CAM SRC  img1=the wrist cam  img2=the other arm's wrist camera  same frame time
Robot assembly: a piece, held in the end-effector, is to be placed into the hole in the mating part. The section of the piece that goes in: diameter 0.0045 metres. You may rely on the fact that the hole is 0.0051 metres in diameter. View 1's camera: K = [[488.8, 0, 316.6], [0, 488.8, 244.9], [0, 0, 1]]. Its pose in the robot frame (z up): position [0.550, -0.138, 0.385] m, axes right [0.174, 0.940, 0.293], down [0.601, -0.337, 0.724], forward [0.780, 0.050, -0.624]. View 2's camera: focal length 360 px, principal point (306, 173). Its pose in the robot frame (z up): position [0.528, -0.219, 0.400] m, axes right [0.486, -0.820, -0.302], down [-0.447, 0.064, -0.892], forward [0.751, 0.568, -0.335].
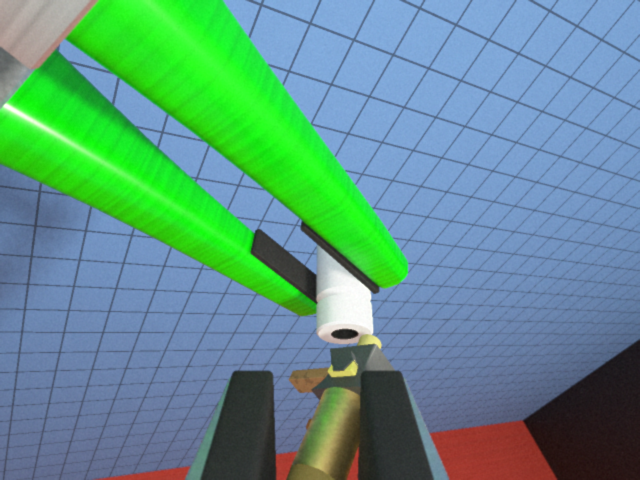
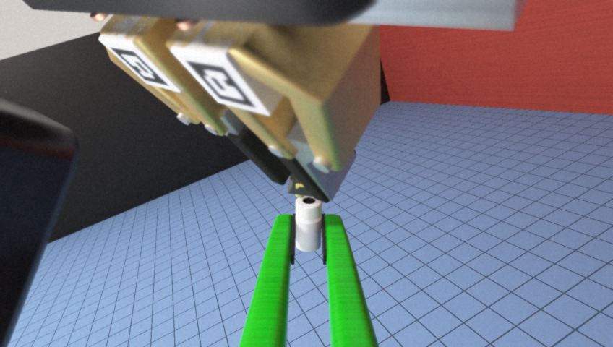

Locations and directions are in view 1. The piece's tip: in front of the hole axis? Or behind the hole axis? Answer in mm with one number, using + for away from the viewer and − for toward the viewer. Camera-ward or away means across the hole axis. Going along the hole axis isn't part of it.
0.5
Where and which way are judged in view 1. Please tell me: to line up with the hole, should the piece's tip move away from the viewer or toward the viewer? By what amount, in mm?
toward, 0.5 mm
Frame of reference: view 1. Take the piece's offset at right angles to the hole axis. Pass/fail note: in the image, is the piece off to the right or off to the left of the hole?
Off to the right
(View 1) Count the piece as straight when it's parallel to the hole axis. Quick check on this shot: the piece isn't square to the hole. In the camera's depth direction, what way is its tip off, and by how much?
Away from the camera, 17°
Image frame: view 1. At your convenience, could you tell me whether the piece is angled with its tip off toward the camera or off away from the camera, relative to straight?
Away
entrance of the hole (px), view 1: (344, 334)
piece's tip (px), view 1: (370, 341)
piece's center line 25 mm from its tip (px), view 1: (324, 458)
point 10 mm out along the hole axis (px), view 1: (346, 384)
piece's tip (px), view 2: (299, 193)
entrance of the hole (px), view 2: (308, 200)
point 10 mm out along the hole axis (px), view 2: (309, 179)
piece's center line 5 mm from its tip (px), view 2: (301, 186)
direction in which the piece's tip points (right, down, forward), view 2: [-0.14, 0.62, 0.77]
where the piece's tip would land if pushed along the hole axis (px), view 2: (299, 196)
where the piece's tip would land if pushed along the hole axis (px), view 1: (370, 334)
